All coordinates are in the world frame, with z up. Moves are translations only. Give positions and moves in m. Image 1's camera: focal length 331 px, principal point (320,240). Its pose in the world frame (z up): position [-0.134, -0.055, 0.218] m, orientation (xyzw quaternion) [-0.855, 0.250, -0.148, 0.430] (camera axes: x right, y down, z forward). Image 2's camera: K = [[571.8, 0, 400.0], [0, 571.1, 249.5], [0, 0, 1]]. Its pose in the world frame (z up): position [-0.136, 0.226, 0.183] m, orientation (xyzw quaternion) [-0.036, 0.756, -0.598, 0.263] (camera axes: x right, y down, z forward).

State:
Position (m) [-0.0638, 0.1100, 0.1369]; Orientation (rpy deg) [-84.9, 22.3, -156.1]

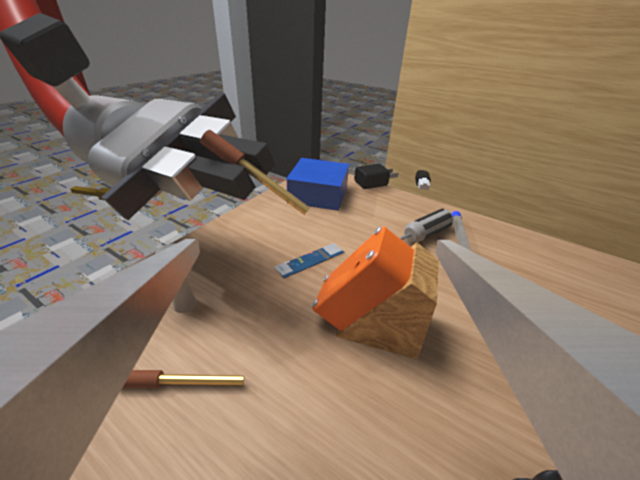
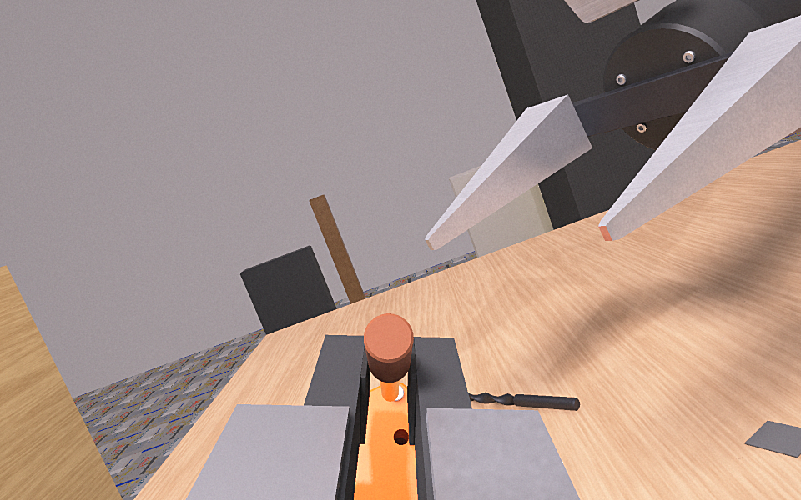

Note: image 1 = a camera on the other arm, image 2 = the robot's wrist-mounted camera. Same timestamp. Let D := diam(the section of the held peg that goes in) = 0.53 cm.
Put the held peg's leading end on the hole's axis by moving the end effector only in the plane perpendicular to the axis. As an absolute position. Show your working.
Now at [-0.0638, 0.1100, 0.1369]
Move by [-0.0035, 0.0027, -0.0069]
x: -0.0638 - 0.0035 = -0.0673
y: 0.1100 + 0.0027 = 0.1127
z: 0.1369 - 0.0069 = 0.1300
So: [-0.0673, 0.1127, 0.1300]
